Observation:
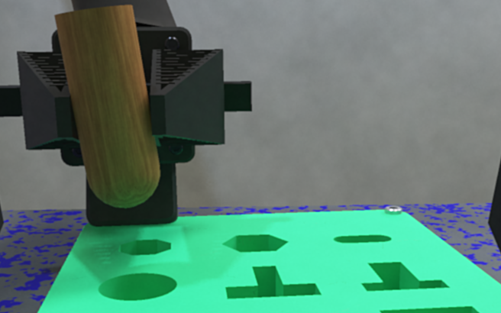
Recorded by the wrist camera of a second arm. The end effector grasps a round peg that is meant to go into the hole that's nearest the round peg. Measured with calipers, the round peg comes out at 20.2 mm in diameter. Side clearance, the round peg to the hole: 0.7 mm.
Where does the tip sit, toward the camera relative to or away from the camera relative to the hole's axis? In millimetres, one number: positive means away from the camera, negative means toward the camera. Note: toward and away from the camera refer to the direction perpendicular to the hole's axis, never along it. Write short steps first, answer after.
Tip at (129, 205), hole at (137, 286)
Gap along the axis ≈ 20.9 mm
Pushed straight in, it lands at (133, 275)
Its miss has a component of 10.5 px away from the camera
Scale that way ≈ 1.2 px/mm
Offset = 10.5 / 1.2 = 8.8 mm
Answer: +8.8

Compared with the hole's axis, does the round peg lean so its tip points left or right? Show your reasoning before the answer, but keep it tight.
Tip at (129, 205)
50 mm back along its center line: (96, 23)
If it were straight, that would be at (119, 21)
The difference has a component of 23.6 px left
At about 3.88 px/mm, that's 23.6 / 3.88 = 6.1 mm
Its rear end leans asin(6.1 / 50) = 7° that way, so its tip points right
Answer: right

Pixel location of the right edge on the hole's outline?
(176, 283)

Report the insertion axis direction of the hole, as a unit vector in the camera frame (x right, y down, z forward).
[0.01, 0.97, 0.25]
